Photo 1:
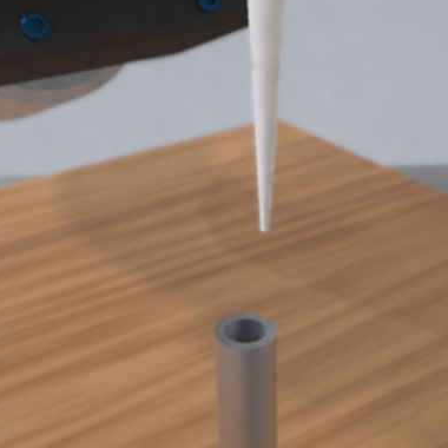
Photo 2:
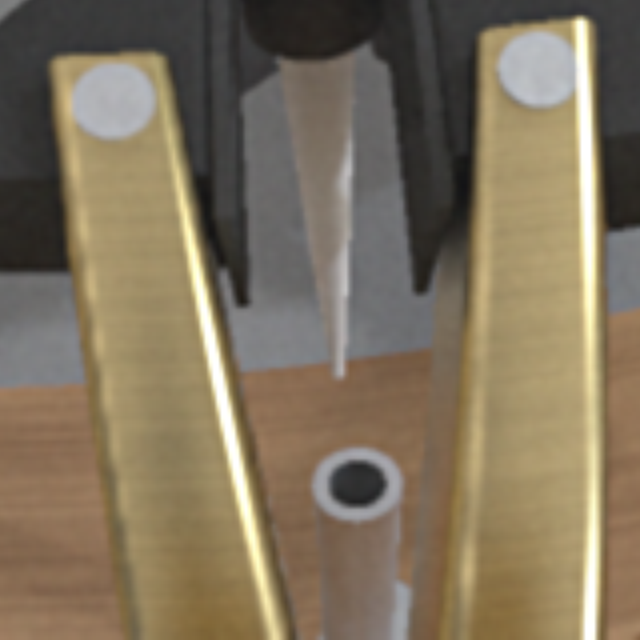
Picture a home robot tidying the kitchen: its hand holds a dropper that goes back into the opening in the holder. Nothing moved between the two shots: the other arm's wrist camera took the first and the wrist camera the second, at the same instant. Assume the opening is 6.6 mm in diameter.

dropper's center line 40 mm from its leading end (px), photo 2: (319, 99)
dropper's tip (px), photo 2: (337, 374)
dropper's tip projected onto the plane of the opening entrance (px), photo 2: (340, 460)
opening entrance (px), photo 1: (245, 330)
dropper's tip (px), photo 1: (265, 229)
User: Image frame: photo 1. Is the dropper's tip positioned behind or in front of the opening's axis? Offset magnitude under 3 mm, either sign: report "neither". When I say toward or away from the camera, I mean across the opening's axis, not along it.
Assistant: neither
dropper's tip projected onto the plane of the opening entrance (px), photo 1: (266, 338)
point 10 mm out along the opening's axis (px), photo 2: (356, 440)
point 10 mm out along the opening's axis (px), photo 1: (244, 274)
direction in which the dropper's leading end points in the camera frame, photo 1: [0.02, 0.93, 0.38]
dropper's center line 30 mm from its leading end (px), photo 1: (265, 23)
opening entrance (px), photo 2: (357, 484)
